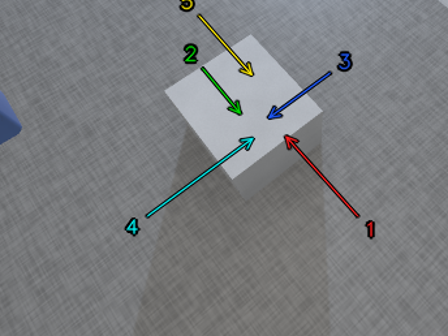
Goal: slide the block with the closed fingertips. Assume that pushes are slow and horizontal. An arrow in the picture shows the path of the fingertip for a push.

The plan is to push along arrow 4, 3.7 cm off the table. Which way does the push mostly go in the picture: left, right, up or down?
right

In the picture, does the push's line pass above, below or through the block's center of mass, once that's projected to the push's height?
Below it

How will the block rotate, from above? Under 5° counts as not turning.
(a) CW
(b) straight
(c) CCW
c
